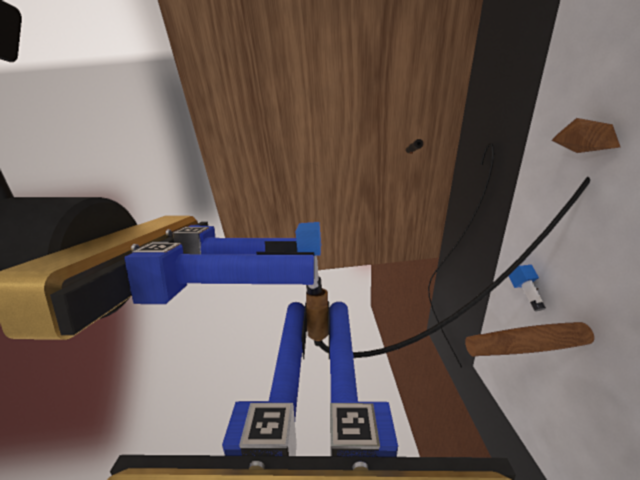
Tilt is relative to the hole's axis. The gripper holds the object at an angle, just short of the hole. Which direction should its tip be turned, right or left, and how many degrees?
Left, 4 degrees
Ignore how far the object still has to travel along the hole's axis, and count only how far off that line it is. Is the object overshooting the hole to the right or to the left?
left
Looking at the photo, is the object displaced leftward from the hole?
Yes
